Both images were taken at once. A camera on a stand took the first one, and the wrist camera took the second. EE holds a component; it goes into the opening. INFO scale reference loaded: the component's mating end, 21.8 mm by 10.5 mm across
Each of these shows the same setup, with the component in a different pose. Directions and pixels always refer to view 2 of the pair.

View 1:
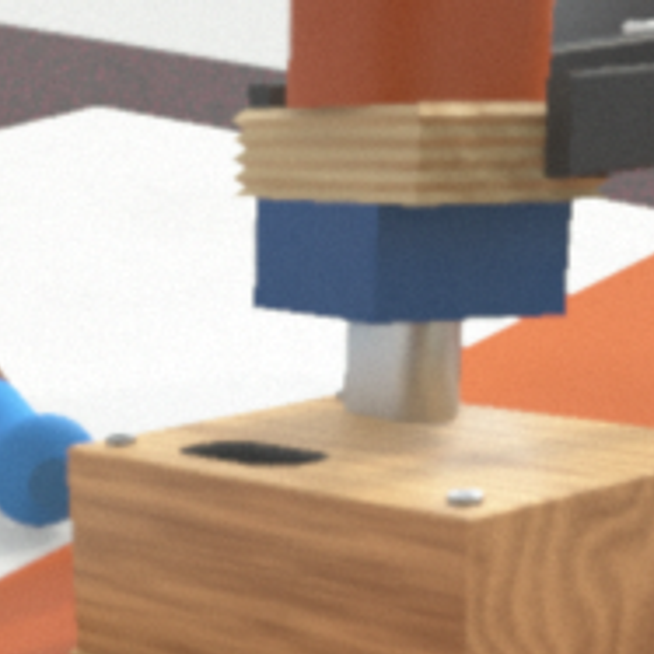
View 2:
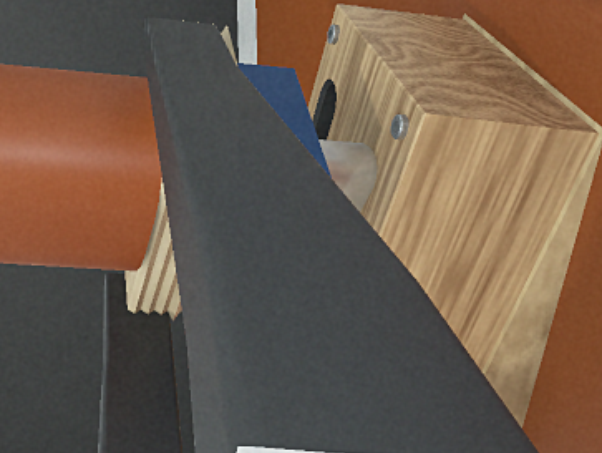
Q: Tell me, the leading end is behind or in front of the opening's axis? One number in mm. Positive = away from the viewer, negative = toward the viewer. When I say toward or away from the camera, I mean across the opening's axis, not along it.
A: -27

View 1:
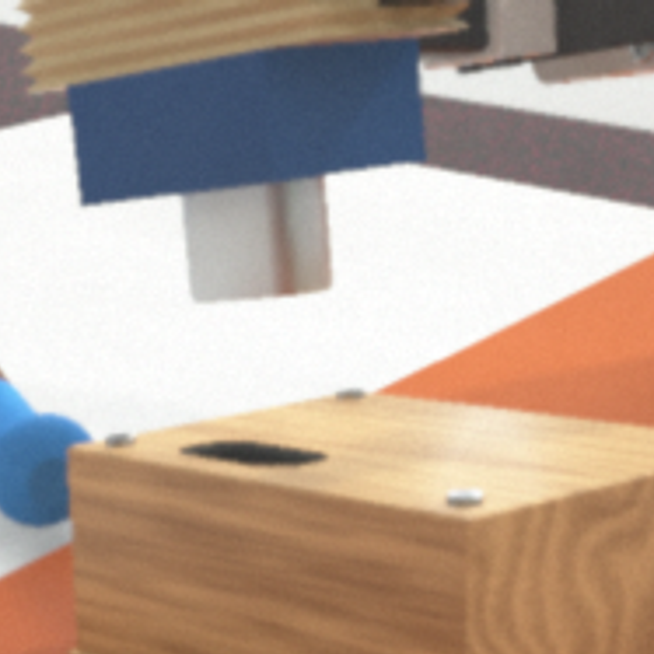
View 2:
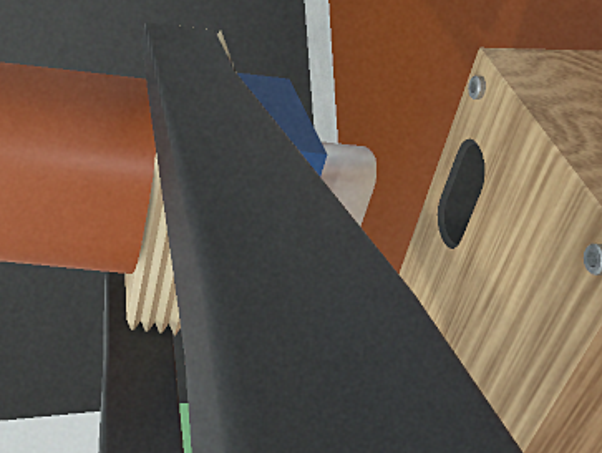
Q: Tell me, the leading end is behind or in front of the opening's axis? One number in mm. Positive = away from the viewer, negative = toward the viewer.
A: -2
